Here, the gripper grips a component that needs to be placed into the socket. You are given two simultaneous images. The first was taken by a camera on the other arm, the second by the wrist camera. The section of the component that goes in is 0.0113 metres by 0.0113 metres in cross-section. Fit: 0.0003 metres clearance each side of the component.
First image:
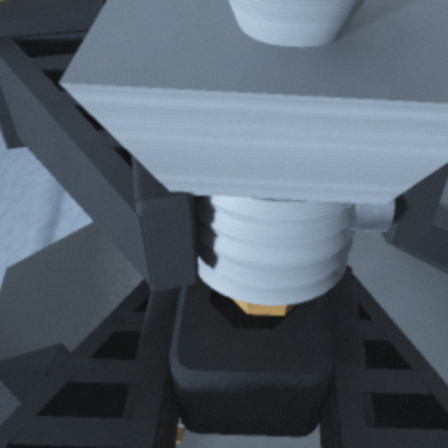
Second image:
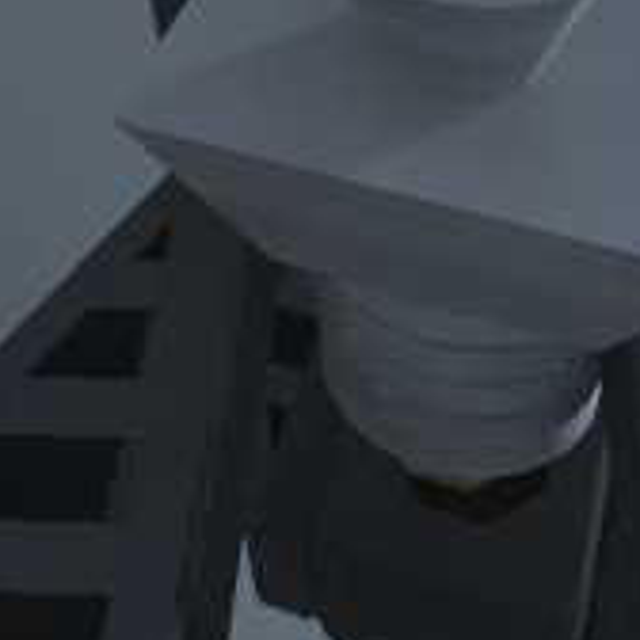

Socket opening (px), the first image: [254, 287]
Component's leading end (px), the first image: [266, 276]
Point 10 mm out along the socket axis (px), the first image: [256, 240]
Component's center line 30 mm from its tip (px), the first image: [284, 95]
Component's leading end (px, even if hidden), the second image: [457, 406]
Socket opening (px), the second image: [475, 430]
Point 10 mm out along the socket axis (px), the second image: [480, 359]
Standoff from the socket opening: 3 mm
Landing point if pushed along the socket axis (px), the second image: [456, 424]
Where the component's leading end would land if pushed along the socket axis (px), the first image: [265, 288]
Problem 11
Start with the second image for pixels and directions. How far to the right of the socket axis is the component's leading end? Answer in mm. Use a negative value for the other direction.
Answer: -1
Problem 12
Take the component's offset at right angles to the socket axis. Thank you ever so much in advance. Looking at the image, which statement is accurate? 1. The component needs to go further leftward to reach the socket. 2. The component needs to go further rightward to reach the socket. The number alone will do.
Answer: 2
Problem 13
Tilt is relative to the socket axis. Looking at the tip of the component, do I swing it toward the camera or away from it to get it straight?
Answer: Away
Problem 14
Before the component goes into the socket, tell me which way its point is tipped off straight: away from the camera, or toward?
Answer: Toward
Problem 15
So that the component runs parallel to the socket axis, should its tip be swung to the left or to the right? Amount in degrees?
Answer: Left, 1°
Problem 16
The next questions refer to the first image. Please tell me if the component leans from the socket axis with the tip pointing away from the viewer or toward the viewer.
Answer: Away
